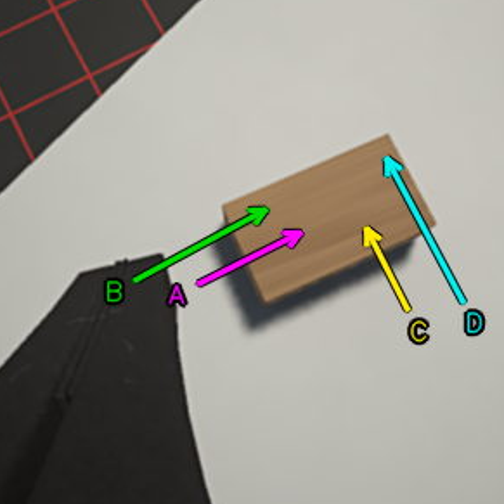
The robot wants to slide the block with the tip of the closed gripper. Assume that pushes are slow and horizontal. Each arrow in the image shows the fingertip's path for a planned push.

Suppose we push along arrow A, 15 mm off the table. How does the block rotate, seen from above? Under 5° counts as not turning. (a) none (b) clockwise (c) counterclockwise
a

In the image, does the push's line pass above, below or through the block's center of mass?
Through it

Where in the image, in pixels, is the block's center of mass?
(324, 222)

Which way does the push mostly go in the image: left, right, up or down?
right

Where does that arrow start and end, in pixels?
From (199, 283) to (300, 233)
